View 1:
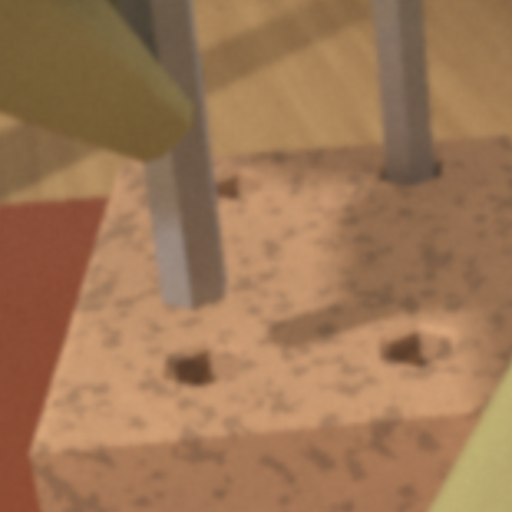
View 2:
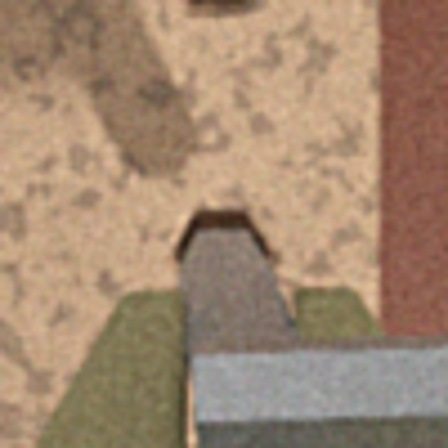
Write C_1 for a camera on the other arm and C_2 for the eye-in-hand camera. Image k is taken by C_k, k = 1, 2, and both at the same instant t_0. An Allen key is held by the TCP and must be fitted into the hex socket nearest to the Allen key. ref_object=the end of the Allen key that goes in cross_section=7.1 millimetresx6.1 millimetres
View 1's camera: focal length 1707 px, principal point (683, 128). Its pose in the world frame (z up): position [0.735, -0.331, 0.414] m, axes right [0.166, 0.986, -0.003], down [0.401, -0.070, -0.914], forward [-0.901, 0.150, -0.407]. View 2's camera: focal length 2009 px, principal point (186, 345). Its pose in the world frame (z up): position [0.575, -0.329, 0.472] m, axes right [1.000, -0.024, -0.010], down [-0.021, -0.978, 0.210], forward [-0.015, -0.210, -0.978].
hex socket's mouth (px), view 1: (204, 363)
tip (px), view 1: (195, 294)
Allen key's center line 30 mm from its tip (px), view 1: (159, 23)
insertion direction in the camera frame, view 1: [0.00, 0.91, 0.41]
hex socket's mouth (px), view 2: (221, 253)
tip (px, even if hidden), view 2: (223, 271)
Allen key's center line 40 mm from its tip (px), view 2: (258, 393)
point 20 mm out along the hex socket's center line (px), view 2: (223, 302)
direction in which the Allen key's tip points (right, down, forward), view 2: [-0.03, -0.20, 0.98]
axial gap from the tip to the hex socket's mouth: 8 mm
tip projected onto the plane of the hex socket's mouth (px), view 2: (222, 252)
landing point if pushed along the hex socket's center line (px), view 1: (205, 363)
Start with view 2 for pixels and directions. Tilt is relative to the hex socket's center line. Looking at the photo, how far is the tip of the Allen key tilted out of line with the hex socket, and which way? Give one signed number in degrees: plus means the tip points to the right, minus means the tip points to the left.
-2°
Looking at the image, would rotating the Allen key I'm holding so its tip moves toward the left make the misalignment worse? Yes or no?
Yes
